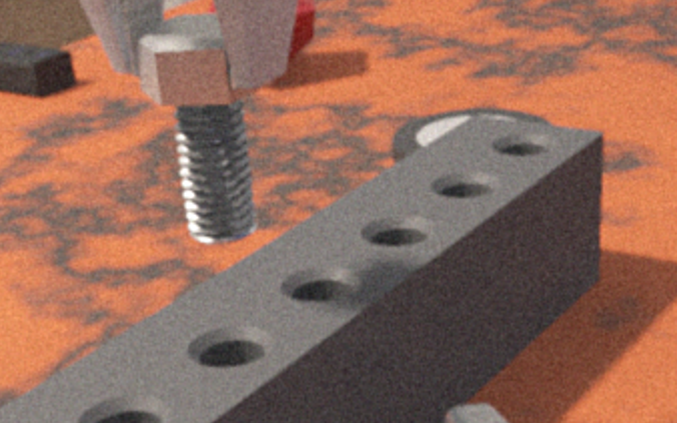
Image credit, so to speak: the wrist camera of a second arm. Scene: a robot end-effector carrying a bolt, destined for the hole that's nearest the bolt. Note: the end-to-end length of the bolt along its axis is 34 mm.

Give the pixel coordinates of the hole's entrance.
[230, 346]
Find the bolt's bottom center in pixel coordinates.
[223, 231]
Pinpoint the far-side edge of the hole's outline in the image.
[228, 331]
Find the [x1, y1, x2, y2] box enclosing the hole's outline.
[197, 330, 263, 362]
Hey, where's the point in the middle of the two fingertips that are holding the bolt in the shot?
[198, 76]
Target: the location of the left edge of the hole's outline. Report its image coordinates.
[197, 350]
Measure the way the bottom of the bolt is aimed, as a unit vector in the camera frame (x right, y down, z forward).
[0.07, 0.84, 0.54]
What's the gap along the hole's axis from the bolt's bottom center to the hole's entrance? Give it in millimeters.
25 mm
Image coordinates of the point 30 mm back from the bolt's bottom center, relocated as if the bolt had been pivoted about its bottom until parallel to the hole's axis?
[198, 55]
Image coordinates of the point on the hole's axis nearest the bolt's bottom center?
[212, 218]
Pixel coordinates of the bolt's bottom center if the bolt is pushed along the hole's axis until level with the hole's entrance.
[242, 361]
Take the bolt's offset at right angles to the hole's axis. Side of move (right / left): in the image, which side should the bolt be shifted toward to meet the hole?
Left
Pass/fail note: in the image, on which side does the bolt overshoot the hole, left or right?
Right
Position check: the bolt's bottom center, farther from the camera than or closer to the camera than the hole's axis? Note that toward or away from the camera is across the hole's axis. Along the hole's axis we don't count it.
closer
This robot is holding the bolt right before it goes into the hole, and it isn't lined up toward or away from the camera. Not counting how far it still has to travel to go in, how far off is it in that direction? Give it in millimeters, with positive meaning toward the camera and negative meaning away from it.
+7 mm
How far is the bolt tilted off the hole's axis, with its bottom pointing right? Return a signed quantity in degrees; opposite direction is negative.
-1
